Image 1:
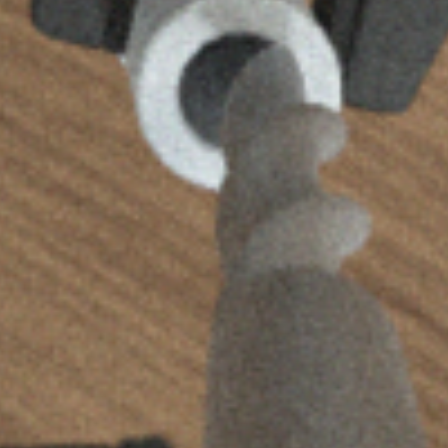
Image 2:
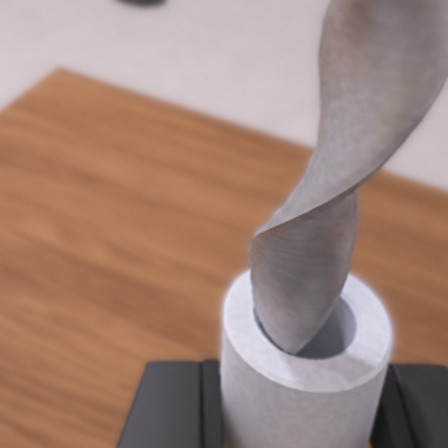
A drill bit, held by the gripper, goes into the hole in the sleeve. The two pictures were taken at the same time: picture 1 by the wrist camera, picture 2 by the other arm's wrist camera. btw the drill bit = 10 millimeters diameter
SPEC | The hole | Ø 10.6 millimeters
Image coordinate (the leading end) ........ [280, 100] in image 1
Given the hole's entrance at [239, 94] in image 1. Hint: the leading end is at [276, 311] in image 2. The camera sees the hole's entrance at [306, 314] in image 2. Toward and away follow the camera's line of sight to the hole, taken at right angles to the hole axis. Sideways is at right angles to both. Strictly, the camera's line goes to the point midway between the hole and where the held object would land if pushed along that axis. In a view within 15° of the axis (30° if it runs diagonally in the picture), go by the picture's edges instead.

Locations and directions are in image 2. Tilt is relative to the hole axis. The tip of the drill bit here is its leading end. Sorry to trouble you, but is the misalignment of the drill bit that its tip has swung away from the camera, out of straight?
Yes
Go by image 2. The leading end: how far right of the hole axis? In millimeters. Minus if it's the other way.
-3
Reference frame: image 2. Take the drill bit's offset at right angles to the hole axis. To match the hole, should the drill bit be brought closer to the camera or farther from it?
Farther
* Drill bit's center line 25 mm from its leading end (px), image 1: [287, 177]
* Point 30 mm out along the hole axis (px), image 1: [300, 243]
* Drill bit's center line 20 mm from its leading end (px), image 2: [335, 167]
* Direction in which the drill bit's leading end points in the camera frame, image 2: [-0.17, 0.81, 0.56]
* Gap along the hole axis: 1 mm
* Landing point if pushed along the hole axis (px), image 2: [275, 317]
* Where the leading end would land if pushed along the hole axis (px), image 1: [278, 97]
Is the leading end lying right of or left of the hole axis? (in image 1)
Right
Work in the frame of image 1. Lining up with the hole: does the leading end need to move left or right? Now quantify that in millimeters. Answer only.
3 mm left
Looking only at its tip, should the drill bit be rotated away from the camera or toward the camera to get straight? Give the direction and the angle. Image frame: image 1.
Toward the camera, 10°
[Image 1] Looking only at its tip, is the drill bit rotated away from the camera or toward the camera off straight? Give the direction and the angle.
Away from the camera, 10°
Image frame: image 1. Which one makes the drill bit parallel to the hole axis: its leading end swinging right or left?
Left
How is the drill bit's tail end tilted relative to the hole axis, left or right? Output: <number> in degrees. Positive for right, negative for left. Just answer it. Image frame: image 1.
-5
